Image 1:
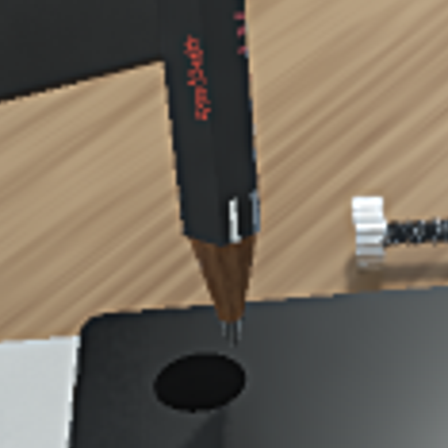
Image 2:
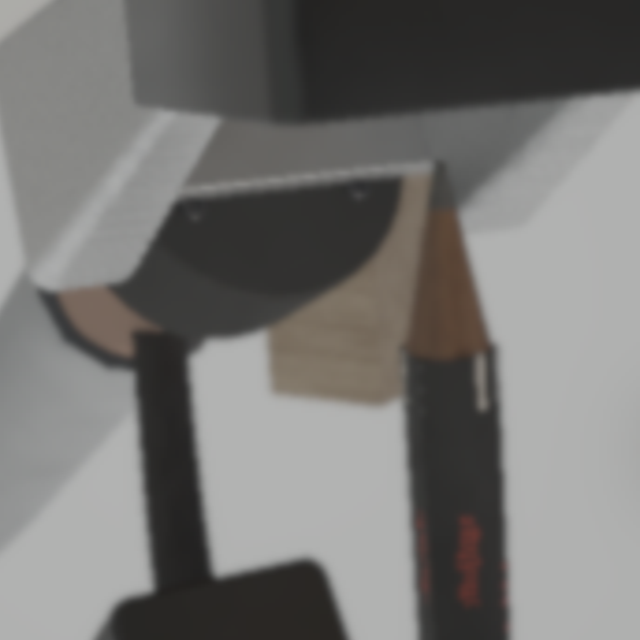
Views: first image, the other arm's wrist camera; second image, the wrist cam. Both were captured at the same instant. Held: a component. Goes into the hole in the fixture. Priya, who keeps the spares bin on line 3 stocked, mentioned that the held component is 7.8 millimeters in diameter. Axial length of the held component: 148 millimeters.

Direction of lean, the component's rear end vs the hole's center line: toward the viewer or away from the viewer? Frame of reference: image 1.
Toward
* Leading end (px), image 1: (233, 343)
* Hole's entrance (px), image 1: (200, 382)
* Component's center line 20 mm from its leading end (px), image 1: (216, 168)
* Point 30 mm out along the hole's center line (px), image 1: (161, 107)
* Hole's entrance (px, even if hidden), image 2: (390, 106)
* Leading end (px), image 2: (439, 160)
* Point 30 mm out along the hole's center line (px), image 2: (412, 493)
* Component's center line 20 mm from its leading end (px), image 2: (452, 412)
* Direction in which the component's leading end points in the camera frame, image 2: [-0.09, -0.96, -0.26]
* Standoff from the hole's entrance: 0.43 cm
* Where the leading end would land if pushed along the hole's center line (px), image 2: (436, 102)
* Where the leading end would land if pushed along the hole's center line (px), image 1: (237, 379)

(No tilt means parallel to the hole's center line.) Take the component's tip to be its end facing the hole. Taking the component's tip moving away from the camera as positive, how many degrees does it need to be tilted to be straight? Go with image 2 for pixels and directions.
3°

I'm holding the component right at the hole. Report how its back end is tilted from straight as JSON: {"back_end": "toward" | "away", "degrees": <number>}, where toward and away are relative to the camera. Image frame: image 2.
{"back_end": "away", "degrees": 3}

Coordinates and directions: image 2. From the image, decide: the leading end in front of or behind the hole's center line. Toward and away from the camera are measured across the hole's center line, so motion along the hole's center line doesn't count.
Behind
